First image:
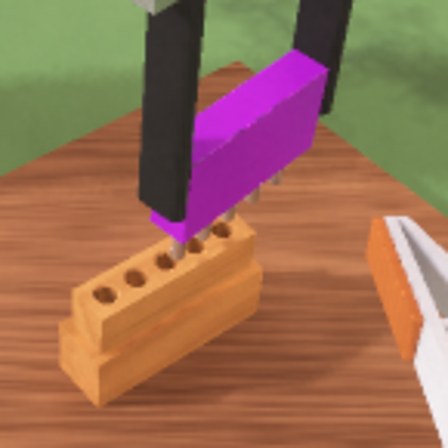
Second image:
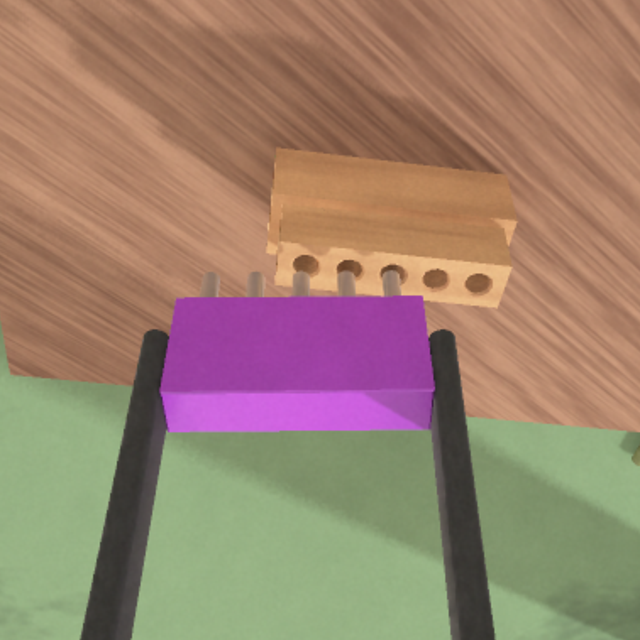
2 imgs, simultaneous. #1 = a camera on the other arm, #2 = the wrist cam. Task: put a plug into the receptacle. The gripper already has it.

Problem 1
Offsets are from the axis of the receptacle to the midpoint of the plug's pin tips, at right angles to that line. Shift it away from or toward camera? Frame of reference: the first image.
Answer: Toward
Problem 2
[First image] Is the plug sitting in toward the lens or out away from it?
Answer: out
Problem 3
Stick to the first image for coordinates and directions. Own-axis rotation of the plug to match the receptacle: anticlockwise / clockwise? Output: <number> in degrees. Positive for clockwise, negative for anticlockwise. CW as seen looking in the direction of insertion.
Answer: 8
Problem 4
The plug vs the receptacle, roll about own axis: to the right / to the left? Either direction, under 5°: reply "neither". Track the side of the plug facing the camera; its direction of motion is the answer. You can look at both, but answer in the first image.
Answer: Right
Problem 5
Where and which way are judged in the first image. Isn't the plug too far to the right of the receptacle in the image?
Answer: Yes
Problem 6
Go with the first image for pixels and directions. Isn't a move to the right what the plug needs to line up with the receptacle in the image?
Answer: No
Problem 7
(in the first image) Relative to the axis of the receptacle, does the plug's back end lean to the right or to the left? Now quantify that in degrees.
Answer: Right, 1°
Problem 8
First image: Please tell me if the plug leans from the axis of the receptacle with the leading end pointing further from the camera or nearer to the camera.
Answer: Further
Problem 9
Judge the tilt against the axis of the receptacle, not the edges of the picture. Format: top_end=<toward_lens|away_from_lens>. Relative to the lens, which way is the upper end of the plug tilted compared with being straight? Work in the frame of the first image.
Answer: top_end=toward_lens
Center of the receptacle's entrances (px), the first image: [166, 260]
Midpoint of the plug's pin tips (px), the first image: [227, 216]
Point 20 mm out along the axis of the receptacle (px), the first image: [171, 193]
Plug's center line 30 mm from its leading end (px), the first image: [244, 114]
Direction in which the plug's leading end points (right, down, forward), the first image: [-0.01, 0.68, 0.74]
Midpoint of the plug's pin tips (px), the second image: [301, 278]
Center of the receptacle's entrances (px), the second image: [392, 275]
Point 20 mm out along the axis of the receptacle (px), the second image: [397, 353]
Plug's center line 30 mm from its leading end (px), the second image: [298, 399]
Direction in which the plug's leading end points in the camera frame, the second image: [-0.01, -0.70, 0.71]
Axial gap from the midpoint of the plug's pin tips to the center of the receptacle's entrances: 3.5 mm
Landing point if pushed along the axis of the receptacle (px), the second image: [301, 265]
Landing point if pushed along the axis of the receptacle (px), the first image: [226, 227]
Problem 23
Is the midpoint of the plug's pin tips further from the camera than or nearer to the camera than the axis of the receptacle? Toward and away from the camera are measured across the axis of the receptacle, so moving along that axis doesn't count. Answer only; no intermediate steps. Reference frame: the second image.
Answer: Nearer
